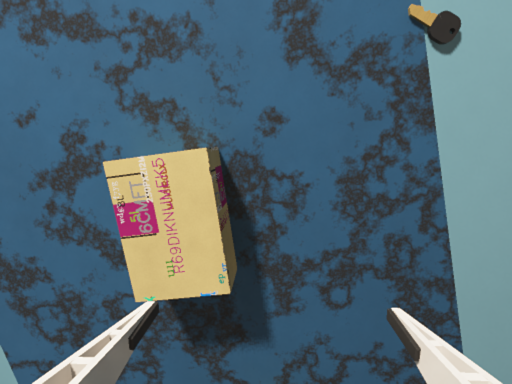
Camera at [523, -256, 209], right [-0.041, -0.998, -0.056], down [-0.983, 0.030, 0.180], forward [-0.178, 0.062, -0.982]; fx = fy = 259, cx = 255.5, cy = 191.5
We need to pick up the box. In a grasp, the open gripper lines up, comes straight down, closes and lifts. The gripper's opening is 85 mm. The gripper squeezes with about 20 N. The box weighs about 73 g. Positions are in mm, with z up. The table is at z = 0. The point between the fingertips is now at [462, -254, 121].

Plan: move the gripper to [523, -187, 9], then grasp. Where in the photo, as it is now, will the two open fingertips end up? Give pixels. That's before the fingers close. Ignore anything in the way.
[127, 147] and [235, 146]

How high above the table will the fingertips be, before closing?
9 mm

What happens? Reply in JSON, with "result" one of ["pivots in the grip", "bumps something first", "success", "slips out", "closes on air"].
{"result": "slips out"}

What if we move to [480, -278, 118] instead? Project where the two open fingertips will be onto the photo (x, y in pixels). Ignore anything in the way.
[220, 257] and [456, 262]
